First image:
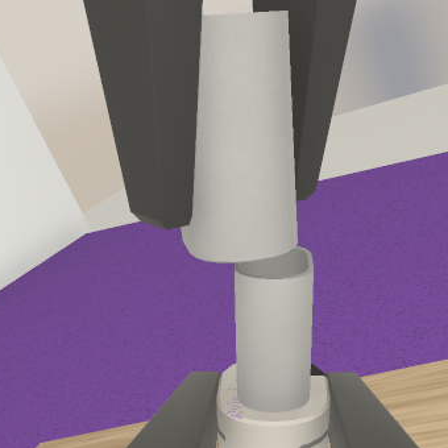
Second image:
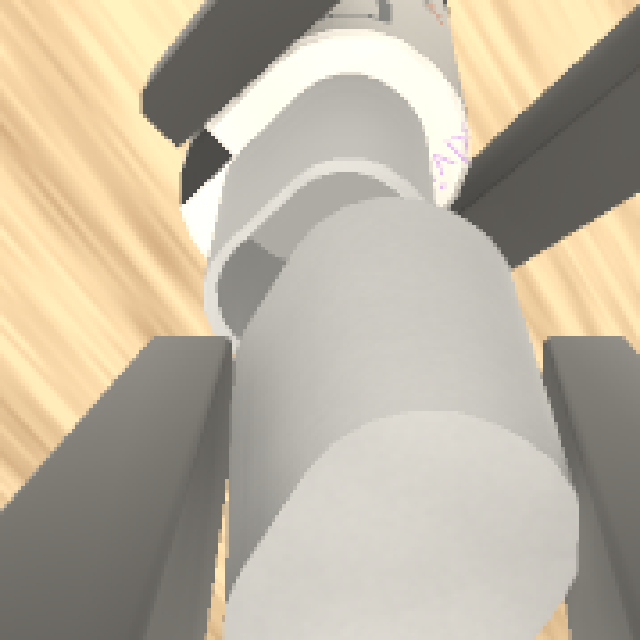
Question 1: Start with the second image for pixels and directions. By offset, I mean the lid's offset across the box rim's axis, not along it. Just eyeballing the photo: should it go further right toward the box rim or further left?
It should go further left.
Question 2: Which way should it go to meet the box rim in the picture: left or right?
Left
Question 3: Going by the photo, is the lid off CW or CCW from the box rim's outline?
It's off 14.9° CCW.
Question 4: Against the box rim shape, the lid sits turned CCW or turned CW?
CCW
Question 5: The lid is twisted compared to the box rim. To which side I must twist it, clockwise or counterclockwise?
Clockwise
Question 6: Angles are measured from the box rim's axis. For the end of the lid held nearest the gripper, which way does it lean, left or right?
right
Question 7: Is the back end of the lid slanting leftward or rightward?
It slants rightward.
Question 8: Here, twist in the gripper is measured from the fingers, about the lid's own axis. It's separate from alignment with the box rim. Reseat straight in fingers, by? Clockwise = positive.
-31.1°
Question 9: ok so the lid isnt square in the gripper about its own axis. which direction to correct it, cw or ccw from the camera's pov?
ccw
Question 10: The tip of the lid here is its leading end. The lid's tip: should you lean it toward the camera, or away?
away
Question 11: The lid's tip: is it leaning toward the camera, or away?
toward
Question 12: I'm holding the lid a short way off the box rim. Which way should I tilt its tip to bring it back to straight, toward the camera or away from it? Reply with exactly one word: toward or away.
away
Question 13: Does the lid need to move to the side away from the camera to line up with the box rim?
No
